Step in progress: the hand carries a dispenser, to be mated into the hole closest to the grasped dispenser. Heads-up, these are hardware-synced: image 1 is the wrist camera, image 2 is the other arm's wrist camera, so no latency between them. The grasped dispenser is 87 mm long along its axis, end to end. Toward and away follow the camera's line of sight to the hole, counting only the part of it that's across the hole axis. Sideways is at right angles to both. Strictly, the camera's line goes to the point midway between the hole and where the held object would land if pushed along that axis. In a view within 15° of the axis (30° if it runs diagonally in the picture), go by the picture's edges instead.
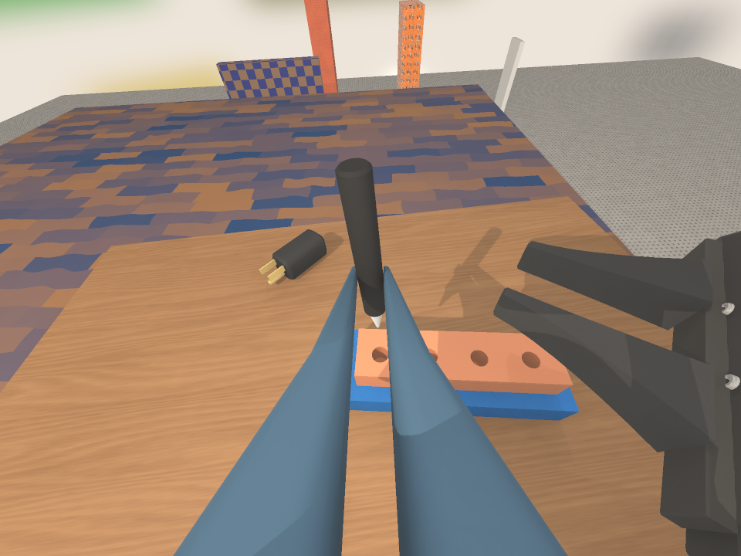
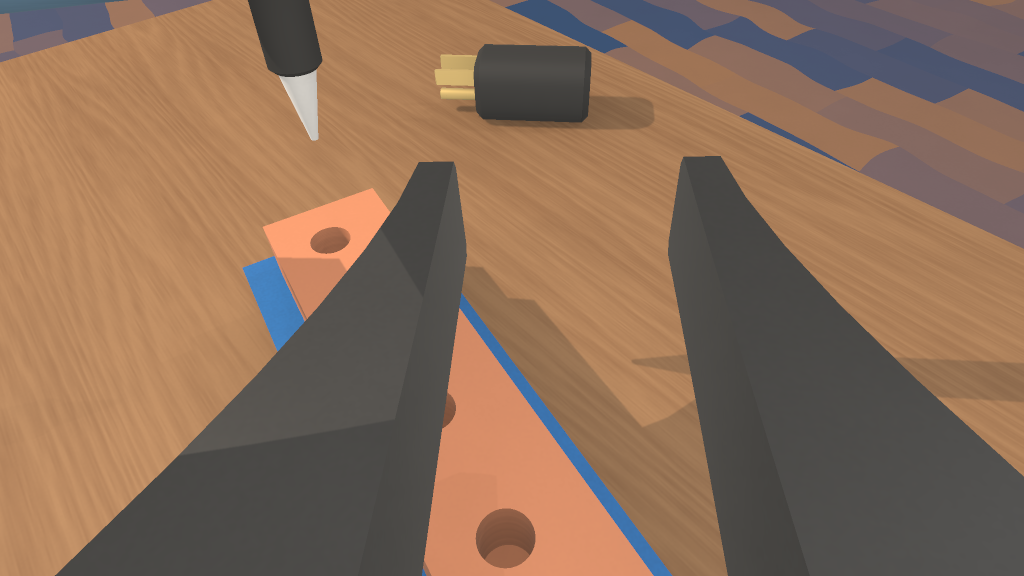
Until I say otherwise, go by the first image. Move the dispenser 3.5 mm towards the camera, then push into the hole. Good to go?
No. Tilt the dispenser's upper end 3° right and 3° towards the camera, pivoting on its bottom. Then make that move, and push it straight in.
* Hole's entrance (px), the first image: (380, 354)
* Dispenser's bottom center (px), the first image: (378, 326)
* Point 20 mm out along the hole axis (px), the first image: (379, 339)
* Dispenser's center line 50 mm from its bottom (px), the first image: (367, 258)
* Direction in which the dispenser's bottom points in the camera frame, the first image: [0.10, 0.67, 0.74]
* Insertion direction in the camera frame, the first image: [0.05, 0.64, 0.77]
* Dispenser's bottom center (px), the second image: (314, 138)
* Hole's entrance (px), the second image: (330, 240)
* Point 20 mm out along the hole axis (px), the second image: (309, 174)
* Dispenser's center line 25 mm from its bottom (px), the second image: (284, 23)
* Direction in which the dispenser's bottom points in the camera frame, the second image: [0.02, 0.74, 0.67]
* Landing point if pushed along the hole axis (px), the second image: (342, 233)
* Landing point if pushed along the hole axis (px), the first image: (379, 349)
